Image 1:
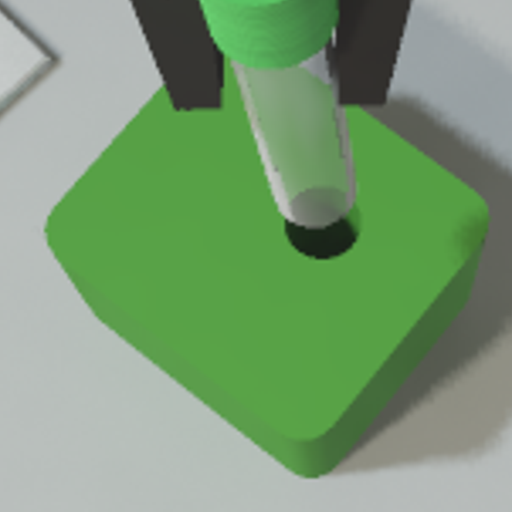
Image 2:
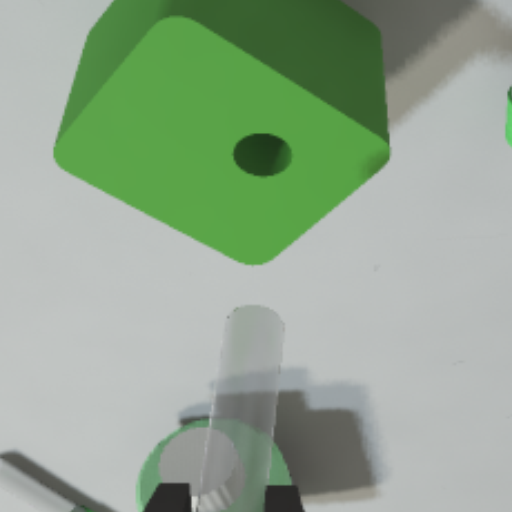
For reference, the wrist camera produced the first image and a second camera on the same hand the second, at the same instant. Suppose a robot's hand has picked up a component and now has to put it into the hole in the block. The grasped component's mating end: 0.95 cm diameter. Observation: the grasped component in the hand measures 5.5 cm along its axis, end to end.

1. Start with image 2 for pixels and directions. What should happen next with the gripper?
Tilt the component's tail end 3° right, pivoting on its tip. Shift the component 6.7 mm towards the camera. Then slide it straight in.
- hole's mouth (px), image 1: (322, 222)
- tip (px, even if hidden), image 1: (315, 191)
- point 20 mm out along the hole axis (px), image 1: (319, 171)
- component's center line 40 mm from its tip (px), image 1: (277, 29)
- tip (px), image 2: (255, 321)
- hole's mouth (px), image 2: (262, 155)
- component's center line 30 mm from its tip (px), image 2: (233, 486)
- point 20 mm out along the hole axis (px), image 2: (257, 239)
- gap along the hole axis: 31.7 mm
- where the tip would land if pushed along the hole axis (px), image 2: (263, 182)
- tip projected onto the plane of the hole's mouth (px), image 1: (322, 269)
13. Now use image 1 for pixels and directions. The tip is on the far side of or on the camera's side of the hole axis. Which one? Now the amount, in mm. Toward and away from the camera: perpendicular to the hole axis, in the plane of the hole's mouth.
camera's side, 6.7 mm
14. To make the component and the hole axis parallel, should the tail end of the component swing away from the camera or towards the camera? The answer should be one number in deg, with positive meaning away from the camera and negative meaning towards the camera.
-2
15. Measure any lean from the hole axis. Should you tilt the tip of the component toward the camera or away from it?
away
